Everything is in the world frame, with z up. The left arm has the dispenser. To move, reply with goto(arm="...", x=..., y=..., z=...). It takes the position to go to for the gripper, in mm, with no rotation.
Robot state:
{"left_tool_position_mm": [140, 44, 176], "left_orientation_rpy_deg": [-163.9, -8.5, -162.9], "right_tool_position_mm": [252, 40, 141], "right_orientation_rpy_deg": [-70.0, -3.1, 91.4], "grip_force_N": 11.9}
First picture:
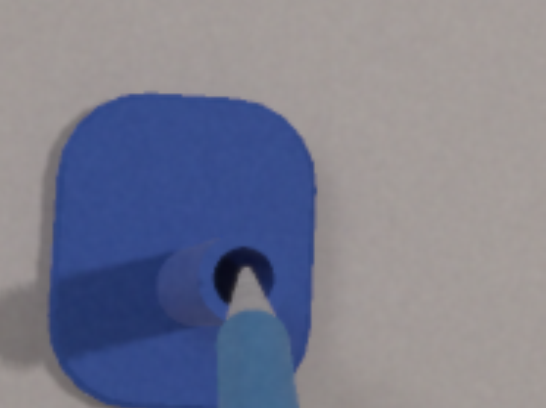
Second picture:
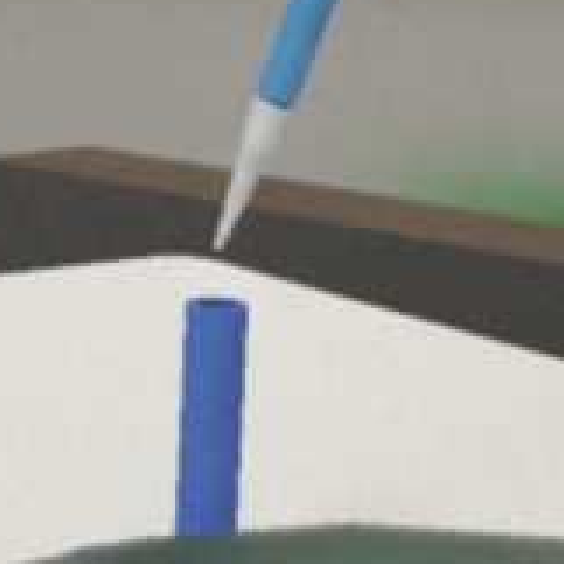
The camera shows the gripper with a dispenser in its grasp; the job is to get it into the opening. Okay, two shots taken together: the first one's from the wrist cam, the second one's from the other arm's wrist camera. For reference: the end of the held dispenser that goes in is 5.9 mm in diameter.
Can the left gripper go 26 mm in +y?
goto(arm="left", x=140, y=70, z=176)
